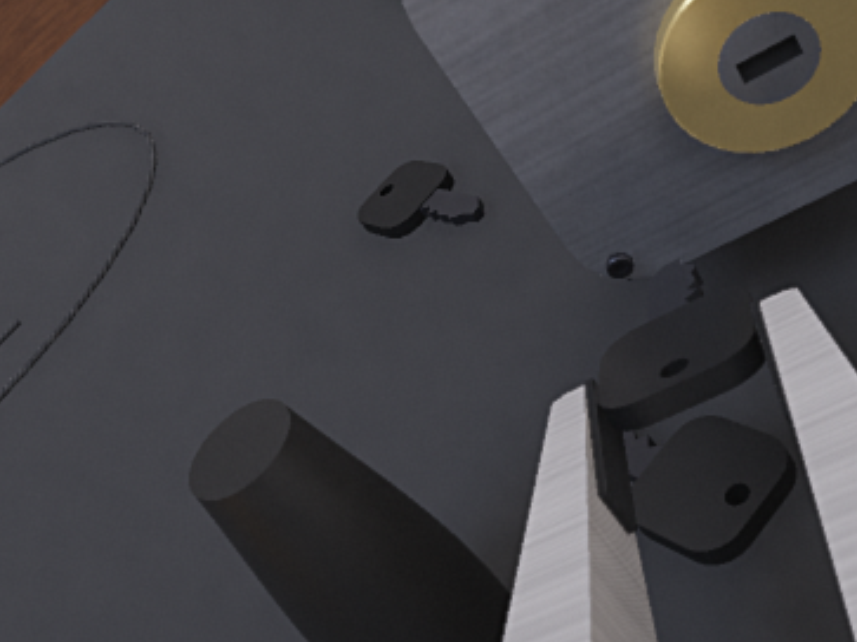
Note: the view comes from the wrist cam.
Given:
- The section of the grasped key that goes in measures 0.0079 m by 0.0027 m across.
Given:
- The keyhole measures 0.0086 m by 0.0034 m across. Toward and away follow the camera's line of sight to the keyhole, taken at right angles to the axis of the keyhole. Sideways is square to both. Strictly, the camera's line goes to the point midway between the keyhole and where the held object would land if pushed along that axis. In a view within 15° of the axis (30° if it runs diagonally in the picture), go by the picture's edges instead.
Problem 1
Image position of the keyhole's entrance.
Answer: (769, 59)

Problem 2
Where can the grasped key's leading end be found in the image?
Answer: (676, 268)

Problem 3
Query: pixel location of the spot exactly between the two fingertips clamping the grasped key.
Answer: (682, 360)

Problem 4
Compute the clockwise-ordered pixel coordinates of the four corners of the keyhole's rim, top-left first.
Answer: (734, 65), (794, 33), (803, 53), (744, 84)

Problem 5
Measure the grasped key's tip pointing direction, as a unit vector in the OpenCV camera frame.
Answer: [0.17, -0.40, 0.90]

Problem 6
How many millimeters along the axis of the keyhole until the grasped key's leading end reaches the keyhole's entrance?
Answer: 3.4 mm

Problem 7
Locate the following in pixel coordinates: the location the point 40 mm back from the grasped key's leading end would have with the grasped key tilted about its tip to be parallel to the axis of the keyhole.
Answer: (734, 459)

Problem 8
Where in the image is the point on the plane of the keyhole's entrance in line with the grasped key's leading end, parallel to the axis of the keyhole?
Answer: (672, 255)

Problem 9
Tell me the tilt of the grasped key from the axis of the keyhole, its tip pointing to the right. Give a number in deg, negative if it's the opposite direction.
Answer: +4

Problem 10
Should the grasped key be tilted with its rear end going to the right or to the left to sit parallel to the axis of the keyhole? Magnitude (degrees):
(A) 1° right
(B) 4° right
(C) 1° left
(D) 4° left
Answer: B

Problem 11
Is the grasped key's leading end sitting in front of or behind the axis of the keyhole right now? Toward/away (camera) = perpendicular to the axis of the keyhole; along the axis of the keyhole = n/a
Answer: behind

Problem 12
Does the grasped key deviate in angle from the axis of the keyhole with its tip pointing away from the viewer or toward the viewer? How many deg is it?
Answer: away, 17°

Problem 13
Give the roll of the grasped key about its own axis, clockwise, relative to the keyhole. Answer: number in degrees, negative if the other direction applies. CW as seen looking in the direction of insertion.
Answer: -1
